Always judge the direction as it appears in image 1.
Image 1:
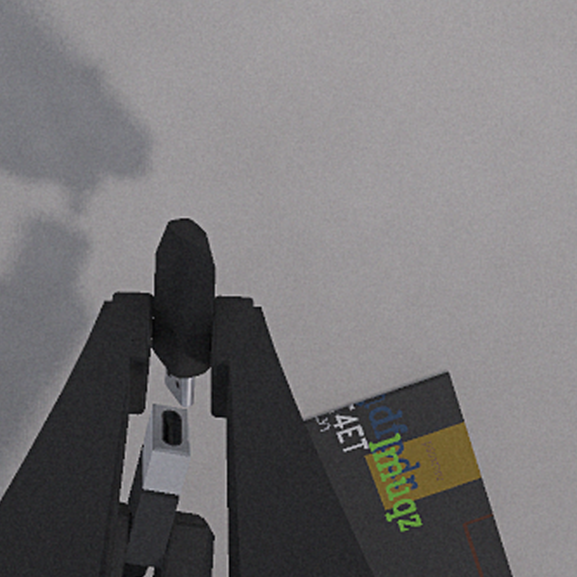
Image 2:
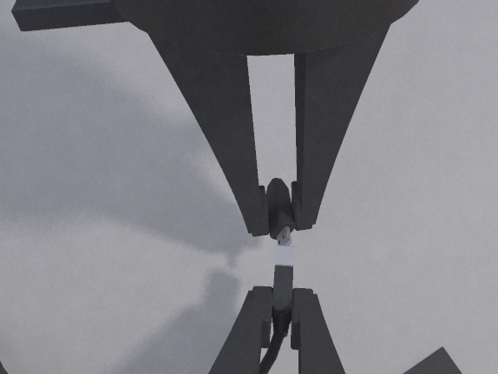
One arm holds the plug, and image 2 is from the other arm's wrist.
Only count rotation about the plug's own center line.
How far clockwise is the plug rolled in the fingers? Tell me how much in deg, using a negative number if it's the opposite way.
-28
